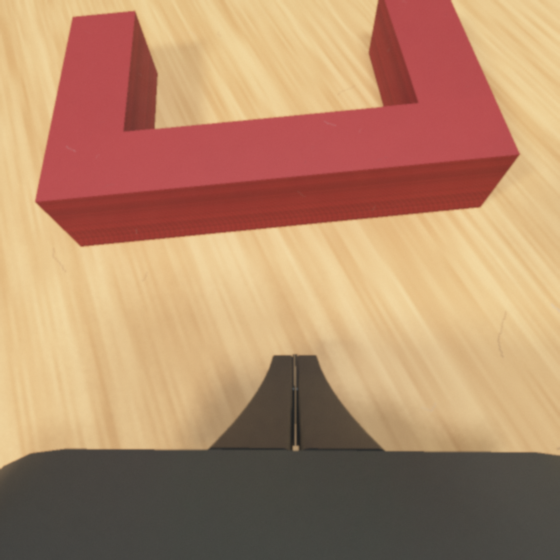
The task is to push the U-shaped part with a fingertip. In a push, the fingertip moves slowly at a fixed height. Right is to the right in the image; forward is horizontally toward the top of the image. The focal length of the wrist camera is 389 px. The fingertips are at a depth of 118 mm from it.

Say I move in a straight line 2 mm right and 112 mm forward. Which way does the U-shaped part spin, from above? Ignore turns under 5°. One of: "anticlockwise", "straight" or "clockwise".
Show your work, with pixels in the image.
The push goes from (295, 379) to (294, 110).
In the image, it goes mostly up.
The center of mass is at (271, 130). Projected to the push's height, it's at (271, 135).
The push's line passes right of the center of mass.
Pushing up, right of the center of mass, turns it counterclockwise.
Answer: anticlockwise
